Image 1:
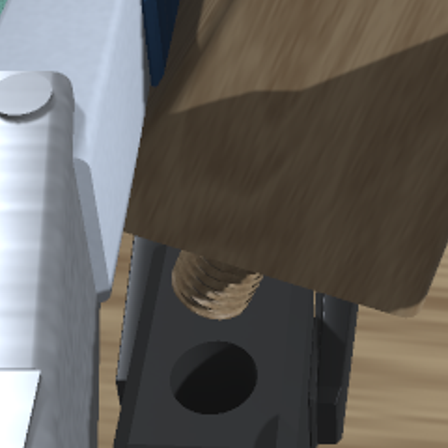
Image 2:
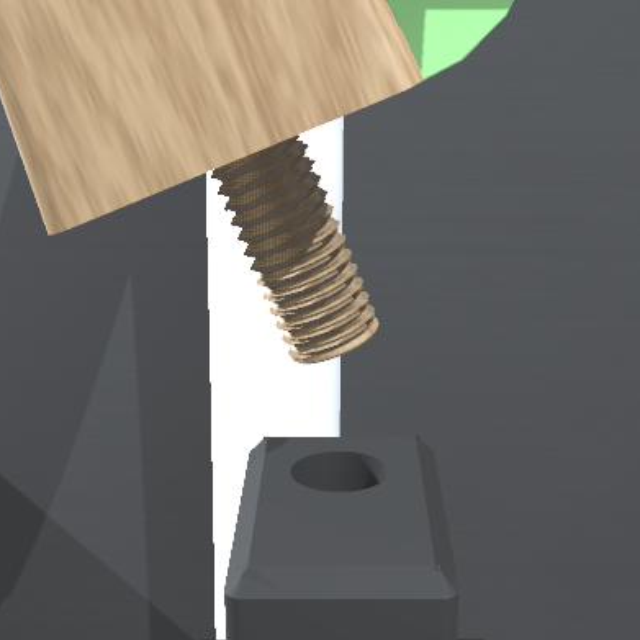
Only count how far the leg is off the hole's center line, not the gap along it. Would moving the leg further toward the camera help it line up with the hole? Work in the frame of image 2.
No
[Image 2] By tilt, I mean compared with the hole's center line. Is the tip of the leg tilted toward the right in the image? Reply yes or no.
yes
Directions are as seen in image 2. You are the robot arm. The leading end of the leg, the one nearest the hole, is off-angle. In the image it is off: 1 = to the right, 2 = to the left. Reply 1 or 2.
1
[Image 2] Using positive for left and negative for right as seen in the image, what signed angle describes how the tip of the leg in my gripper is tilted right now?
-22°
